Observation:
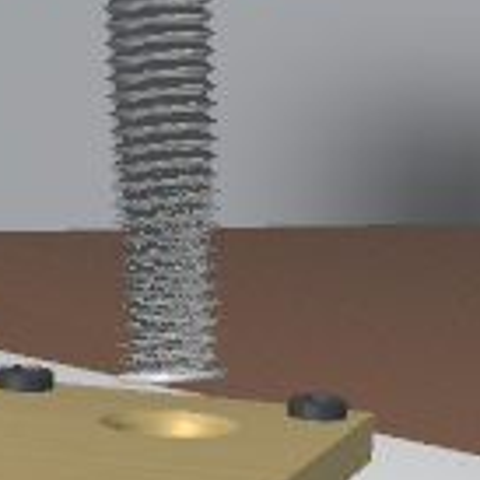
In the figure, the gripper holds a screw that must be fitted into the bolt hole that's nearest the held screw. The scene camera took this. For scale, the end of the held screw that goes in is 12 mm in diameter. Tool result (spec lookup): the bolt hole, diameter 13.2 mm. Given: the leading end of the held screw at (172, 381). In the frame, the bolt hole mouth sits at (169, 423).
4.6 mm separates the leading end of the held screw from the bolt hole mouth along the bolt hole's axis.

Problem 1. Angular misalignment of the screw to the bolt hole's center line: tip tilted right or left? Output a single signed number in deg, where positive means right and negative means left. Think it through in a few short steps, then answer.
Tip at (172, 381)
30 mm back along its center line: (162, 103)
If it were straight, that would be at (187, 103)
The difference has a component of 25.7 px left
At about 9.43 px/mm, that's 25.7 / 9.43 = 2.7 mm
Its rear end leans asin(2.7 / 30) = 5° that way, so its tip points right
So: 5

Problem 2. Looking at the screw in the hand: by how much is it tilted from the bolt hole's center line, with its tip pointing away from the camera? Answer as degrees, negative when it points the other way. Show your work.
If it were straight, the screw would be seen about 81° from end-on
It's seen about 88° from end-on
Its rear end leans 88 - 81 = 7° farther from the camera, so its tip points closer to the camera
So: -7

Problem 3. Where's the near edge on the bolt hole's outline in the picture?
(169, 434)

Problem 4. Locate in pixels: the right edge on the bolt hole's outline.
(231, 426)

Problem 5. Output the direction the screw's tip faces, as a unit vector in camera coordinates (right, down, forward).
[0.04, 1.00, 0.00]

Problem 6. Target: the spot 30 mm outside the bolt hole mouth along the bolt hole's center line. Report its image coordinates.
(185, 146)

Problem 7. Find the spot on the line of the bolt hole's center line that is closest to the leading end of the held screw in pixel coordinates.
(172, 381)

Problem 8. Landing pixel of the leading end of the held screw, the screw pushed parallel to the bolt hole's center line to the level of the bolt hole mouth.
(169, 423)
